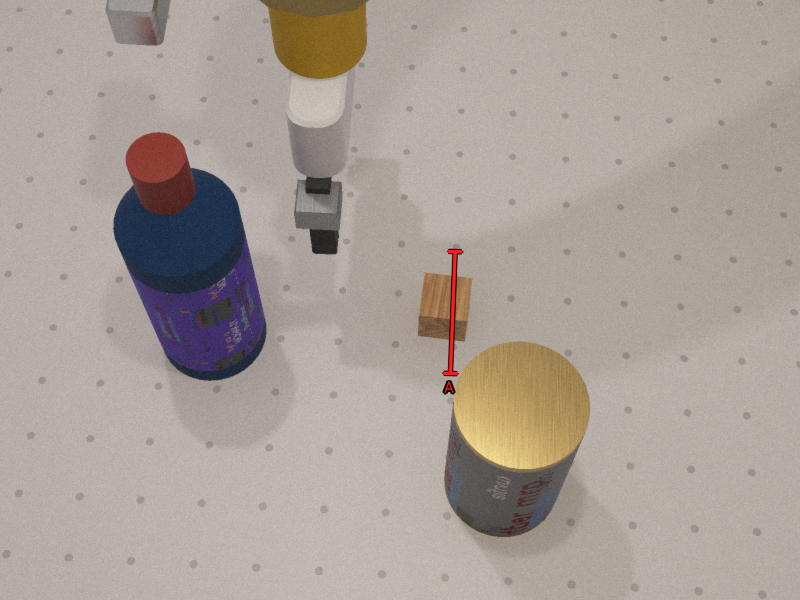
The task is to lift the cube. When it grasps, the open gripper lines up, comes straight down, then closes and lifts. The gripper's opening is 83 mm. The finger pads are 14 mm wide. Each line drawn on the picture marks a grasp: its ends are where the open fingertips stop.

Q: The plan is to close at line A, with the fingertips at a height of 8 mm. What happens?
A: It's held firmly, and lifts cleanly.
